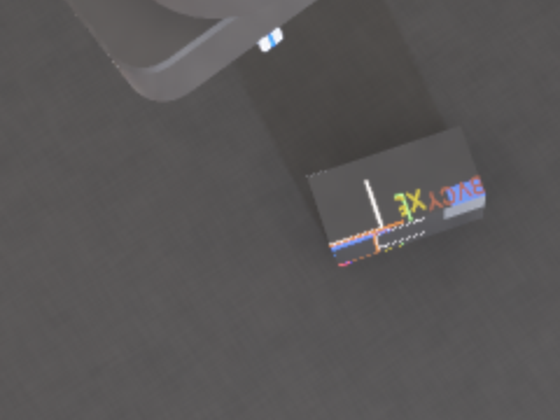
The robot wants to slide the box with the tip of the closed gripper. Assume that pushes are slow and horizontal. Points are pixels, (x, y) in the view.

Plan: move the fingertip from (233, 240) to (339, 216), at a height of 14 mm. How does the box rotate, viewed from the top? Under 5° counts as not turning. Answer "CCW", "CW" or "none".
none
